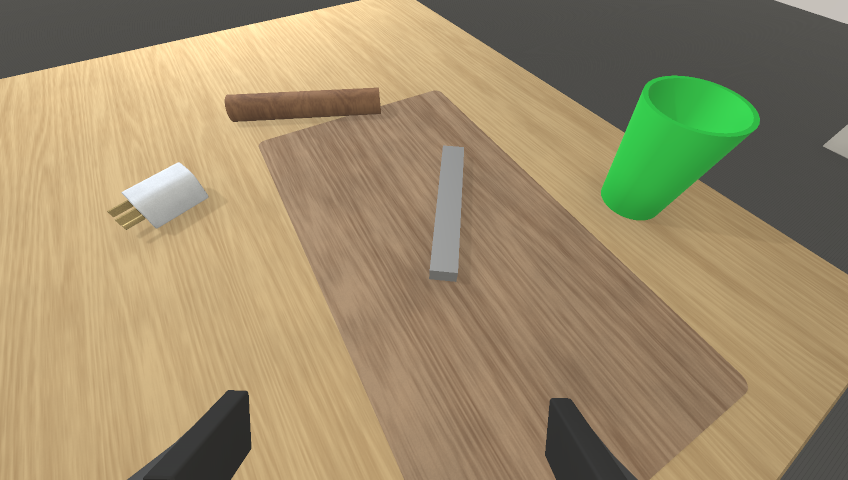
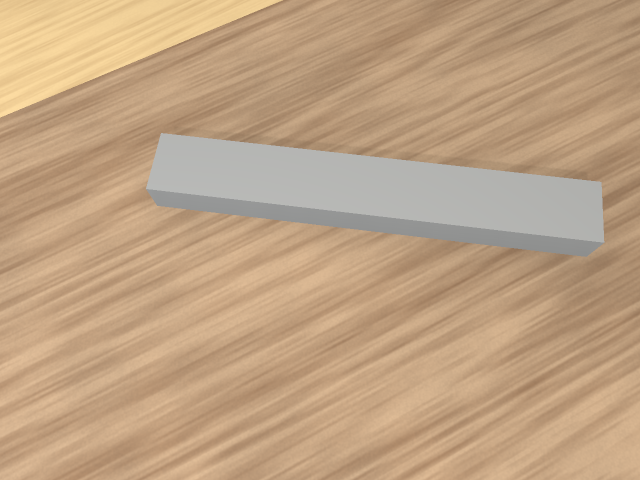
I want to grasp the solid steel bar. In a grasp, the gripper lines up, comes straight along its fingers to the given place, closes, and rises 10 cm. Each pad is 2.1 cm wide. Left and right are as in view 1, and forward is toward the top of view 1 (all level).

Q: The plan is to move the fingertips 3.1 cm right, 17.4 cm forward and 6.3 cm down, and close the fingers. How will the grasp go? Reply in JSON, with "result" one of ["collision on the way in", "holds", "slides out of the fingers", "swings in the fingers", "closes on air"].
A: {"result": "holds"}

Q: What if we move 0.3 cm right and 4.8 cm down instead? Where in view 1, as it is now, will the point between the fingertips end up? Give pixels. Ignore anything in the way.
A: (408, 440)

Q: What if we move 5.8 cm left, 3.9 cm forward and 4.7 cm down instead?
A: (298, 357)

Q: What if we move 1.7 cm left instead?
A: (352, 423)

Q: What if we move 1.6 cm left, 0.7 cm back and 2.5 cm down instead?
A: (361, 453)

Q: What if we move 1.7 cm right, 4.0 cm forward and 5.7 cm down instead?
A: (435, 362)

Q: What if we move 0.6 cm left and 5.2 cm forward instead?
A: (390, 296)

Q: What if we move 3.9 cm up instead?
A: (393, 400)
